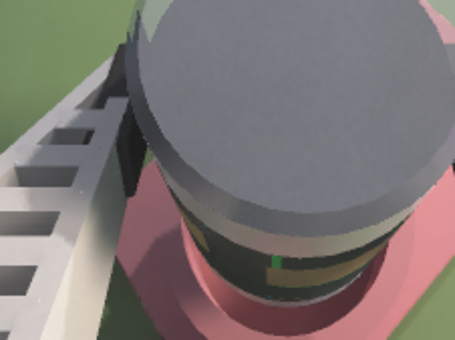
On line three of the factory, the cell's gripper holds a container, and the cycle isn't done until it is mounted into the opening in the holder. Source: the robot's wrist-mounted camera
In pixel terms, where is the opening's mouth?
(286, 202)
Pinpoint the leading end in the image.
(287, 179)
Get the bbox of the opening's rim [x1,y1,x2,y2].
[181, 95, 391, 336]
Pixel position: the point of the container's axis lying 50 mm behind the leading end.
(294, 105)
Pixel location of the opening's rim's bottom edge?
(286, 336)
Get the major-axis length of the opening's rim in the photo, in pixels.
241 px
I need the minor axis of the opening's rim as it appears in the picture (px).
209 px
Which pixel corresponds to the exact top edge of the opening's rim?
(285, 95)
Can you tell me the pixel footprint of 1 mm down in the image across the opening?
4.5
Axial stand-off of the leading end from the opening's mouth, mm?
Can't tell exactly from nearly end-on: roughly 6 to 25 mm. A side view would help.
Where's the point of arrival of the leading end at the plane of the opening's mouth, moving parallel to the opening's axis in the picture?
(287, 193)
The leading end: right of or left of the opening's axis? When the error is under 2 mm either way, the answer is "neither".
neither
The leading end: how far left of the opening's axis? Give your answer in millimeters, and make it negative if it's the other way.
-0.3
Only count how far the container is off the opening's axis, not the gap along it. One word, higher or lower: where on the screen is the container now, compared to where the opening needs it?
higher
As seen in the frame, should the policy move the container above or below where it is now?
Below
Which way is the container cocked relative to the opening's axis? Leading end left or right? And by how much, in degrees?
left, 2°
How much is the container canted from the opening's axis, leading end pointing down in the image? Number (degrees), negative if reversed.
1
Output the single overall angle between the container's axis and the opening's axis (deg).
2°
